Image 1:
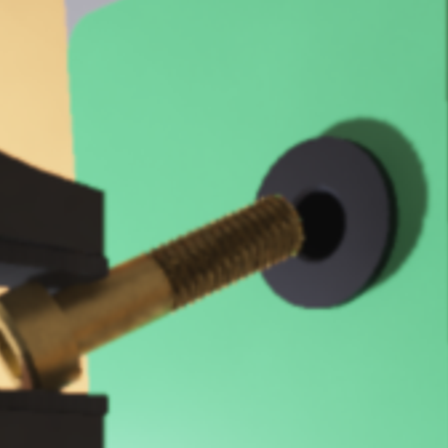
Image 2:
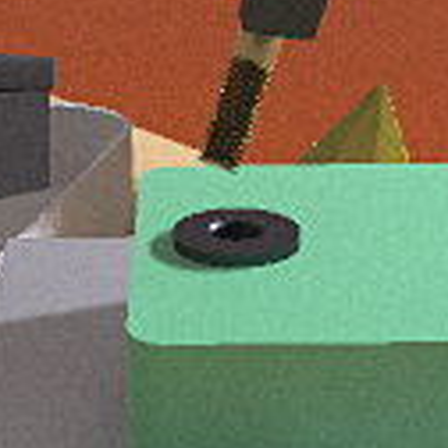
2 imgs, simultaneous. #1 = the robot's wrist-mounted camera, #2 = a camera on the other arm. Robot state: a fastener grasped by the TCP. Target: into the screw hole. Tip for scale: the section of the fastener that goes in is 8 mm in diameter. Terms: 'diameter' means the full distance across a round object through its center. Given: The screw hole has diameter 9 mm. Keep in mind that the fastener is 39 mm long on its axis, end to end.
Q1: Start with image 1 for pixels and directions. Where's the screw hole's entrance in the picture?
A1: (314, 224)
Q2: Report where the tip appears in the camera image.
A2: (283, 224)
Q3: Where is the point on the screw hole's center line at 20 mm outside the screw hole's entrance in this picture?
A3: (216, 215)
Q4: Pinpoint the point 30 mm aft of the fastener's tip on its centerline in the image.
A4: (74, 322)
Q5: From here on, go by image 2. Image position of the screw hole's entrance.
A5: (236, 230)
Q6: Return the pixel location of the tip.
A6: (216, 167)
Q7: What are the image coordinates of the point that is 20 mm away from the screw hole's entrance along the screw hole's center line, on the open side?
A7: (235, 121)
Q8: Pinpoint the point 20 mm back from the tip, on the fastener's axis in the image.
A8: (253, 59)
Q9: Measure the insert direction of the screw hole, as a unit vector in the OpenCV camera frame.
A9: [0.02, 0.98, 0.21]
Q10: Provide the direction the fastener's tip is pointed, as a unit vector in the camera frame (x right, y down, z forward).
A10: [-0.33, 0.93, -0.16]
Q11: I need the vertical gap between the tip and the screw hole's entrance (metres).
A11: 0.0114 m
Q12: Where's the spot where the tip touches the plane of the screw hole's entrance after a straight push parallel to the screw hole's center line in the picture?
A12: (217, 228)
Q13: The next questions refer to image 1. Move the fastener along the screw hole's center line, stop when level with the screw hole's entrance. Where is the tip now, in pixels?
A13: (336, 228)
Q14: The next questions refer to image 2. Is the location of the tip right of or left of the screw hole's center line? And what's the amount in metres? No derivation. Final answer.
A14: Left, 0.0034 m
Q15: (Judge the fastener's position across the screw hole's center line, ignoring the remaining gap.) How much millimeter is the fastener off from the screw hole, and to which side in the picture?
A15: 3.4 mm to the left
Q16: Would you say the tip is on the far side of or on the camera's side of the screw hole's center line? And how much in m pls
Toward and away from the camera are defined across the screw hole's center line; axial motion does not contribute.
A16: Far side, 0.0009 m
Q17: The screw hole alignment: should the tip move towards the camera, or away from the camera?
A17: Towards
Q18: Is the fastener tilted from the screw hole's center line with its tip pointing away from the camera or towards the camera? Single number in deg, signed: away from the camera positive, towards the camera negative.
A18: -23
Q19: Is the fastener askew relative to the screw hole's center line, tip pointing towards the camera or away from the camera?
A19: Towards
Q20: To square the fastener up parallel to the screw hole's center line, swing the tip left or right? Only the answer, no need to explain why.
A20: Right
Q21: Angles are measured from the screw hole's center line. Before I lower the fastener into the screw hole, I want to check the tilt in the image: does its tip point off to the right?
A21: No
